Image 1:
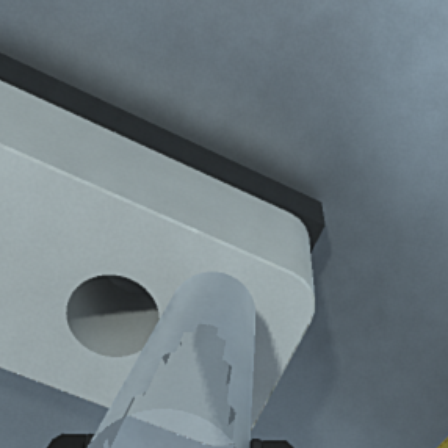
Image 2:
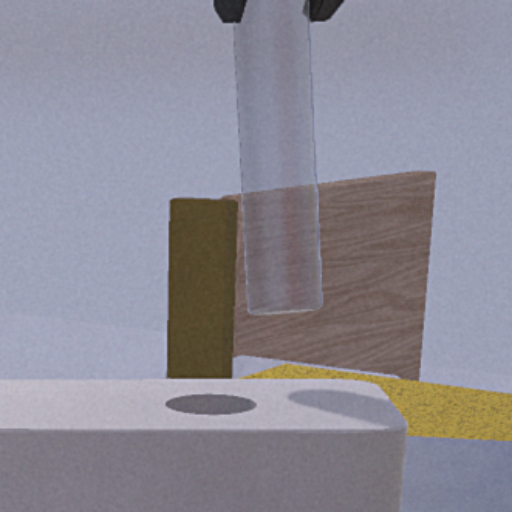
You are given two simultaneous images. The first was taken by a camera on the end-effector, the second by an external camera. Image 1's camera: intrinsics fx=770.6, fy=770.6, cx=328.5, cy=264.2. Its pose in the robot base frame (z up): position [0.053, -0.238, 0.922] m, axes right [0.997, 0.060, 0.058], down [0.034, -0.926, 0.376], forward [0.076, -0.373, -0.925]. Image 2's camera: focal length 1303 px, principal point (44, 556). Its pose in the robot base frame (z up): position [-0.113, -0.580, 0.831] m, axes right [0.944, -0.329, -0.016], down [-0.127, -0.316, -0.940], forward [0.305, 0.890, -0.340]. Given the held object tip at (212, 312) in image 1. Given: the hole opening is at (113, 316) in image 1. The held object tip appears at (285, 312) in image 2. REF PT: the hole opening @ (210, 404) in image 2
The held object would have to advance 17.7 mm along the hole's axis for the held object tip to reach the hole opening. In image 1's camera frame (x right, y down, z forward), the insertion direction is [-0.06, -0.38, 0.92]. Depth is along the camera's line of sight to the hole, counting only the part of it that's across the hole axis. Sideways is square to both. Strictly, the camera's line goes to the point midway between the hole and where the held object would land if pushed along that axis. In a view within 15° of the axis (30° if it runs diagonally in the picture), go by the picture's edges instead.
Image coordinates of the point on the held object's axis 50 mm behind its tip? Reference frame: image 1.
(189, 394)
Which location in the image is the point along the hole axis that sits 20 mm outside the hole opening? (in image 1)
(93, 360)
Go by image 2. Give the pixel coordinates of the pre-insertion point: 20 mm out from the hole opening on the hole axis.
(213, 316)
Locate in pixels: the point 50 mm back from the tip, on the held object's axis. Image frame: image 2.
(274, 92)
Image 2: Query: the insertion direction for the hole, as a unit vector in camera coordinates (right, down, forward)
[0.02, 0.94, 0.34]
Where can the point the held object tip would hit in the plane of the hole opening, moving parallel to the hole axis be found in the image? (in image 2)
(281, 386)
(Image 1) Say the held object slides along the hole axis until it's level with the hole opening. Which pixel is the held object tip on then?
(219, 278)
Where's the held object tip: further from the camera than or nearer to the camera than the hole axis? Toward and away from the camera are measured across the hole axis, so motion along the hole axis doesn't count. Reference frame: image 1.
nearer
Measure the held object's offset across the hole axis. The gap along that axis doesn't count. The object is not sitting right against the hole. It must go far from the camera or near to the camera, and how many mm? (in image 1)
Far from the camera, by 17 mm.
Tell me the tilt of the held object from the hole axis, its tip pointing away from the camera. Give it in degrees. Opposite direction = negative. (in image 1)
+12
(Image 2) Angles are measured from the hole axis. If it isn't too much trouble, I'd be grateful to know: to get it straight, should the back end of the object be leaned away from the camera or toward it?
Toward
